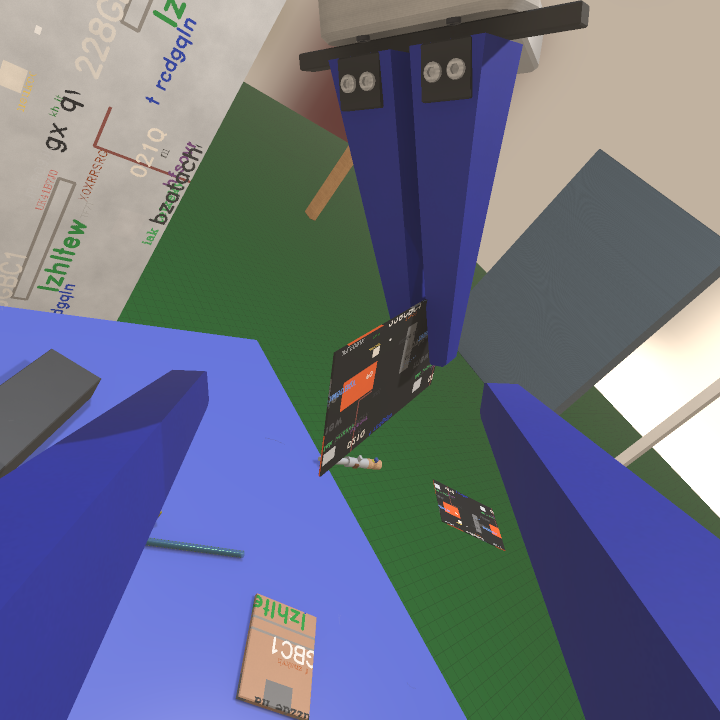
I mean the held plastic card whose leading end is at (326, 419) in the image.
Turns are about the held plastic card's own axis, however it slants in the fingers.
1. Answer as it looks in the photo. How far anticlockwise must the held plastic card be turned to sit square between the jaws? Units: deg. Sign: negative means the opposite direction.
14

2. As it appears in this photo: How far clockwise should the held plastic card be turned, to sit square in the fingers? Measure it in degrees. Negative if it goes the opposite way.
-14

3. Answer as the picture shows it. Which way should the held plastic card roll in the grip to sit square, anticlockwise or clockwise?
Anticlockwise

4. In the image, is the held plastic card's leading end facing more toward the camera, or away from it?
Toward
